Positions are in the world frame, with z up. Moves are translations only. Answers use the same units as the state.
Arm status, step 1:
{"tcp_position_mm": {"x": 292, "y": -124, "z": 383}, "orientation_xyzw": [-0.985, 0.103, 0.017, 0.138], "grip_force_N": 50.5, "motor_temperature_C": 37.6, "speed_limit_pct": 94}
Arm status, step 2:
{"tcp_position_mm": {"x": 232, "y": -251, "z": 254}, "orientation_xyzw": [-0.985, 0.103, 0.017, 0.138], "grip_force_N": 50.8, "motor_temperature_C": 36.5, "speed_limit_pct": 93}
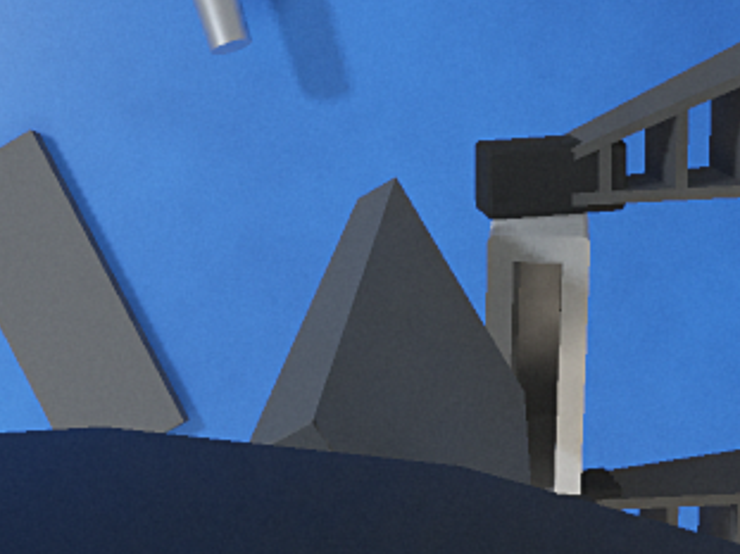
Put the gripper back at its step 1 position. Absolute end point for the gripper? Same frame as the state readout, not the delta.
{"x": 292, "y": -124, "z": 383}
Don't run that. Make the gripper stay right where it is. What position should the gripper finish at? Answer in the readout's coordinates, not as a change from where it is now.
{"x": 232, "y": -251, "z": 254}
